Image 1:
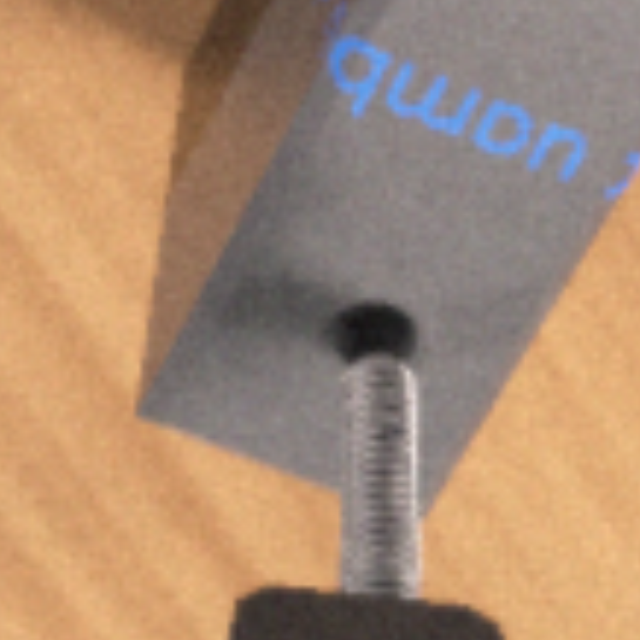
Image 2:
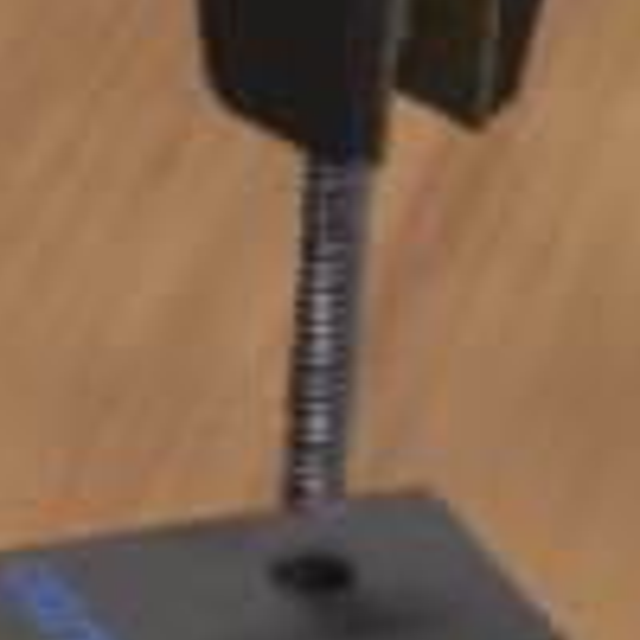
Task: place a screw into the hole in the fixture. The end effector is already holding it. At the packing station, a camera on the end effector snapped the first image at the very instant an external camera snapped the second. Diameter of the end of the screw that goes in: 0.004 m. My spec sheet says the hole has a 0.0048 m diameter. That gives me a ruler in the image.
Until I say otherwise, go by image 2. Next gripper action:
It's lined up and straight, so push it straight in.
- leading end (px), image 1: (378, 383)
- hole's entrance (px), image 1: (375, 344)
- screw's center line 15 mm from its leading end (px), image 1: (379, 565)
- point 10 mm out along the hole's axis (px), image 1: (375, 455)
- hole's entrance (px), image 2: (312, 566)
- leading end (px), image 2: (311, 503)
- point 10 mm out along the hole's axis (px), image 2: (324, 405)
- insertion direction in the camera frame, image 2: [0.02, 0.80, 0.60]
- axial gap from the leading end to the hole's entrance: 4.0 mm
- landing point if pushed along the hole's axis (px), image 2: (306, 566)
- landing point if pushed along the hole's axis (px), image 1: (378, 340)
